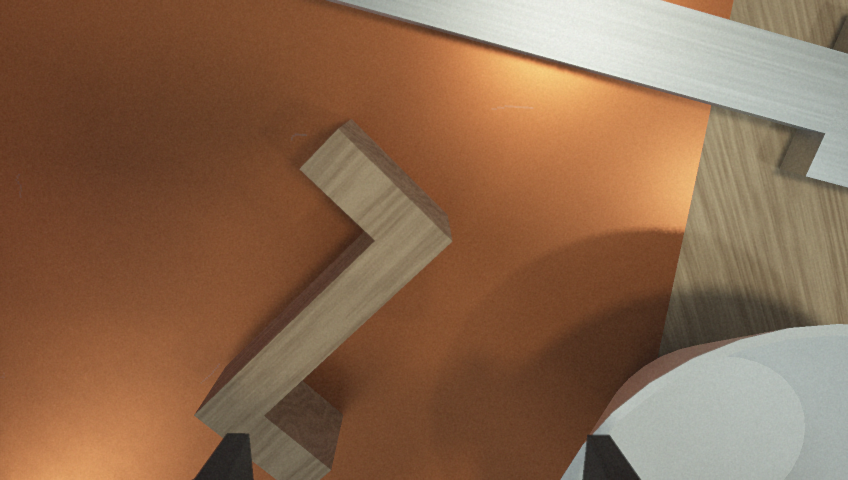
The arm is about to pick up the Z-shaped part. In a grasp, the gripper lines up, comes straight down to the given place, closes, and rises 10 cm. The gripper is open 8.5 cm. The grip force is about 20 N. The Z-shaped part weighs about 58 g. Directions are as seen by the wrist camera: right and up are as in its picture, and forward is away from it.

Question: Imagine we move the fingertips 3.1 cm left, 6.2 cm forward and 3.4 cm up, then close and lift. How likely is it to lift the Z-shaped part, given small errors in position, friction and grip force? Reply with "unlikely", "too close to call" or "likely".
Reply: likely
